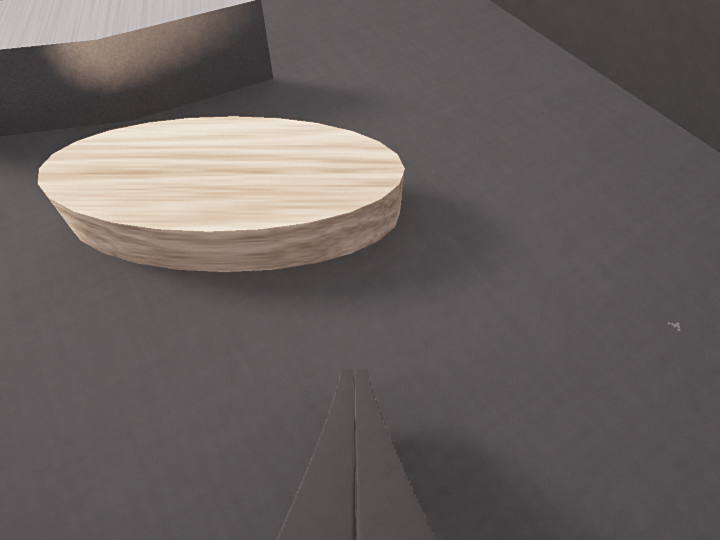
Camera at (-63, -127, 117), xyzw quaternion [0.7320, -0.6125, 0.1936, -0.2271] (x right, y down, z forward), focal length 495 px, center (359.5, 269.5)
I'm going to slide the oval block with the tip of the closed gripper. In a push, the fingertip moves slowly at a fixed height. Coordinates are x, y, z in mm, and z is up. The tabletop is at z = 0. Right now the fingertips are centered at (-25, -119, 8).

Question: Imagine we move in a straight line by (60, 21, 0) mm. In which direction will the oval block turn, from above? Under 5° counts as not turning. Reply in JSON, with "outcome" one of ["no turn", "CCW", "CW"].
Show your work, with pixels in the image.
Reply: The push goes from (354, 400) to (319, 197).
In the image, it goes mostly up.
The center of mass is at (229, 191).
The push's line passes right of the center of mass.
Pushing up, right of the center of mass, turns it counterclockwise.
Answer: {"outcome": "CCW"}

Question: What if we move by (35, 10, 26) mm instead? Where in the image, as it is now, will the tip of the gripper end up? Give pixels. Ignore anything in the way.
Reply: (337, 202)
